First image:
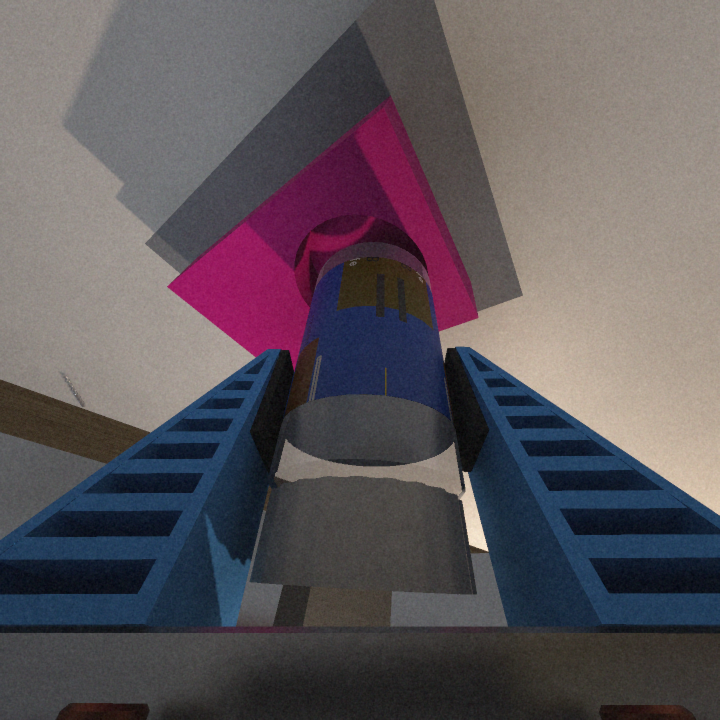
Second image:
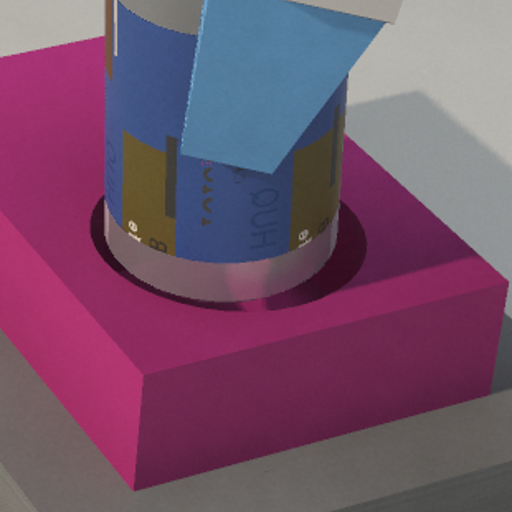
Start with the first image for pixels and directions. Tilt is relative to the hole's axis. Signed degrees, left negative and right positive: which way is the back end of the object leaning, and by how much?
+5°
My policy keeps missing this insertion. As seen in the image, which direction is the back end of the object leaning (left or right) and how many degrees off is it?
Right, 5 degrees
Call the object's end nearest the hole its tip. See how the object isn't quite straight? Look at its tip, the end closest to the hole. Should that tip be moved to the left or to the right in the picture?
Right
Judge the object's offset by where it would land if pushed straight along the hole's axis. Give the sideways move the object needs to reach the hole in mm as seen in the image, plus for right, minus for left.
-4.7 mm
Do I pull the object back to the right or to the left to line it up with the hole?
left
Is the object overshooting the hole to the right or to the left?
right
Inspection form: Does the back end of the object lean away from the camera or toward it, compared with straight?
The back end leans 2° away from the camera.
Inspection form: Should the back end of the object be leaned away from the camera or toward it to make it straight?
The back end should be leaned 2° toward the camera.
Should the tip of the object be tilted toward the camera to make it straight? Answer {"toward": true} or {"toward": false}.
{"toward": false}
